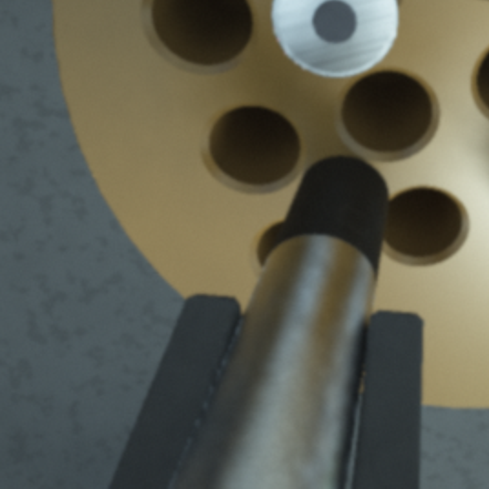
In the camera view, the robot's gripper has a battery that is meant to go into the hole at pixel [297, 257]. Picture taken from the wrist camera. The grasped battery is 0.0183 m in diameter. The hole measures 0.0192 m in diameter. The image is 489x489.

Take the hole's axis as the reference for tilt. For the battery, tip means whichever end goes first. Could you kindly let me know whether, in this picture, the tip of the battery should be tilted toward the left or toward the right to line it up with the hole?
The tip should be tilted toward the left.
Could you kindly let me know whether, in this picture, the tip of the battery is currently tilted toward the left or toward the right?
The tip is tilted toward the right.
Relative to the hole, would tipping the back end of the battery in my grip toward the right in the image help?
Yes
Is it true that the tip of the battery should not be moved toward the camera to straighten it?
Yes
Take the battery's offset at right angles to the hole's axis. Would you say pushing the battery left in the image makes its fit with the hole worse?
No
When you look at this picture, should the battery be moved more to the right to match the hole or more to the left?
left
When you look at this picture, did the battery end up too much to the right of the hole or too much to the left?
right
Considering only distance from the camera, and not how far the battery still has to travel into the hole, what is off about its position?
It is too close to the camera
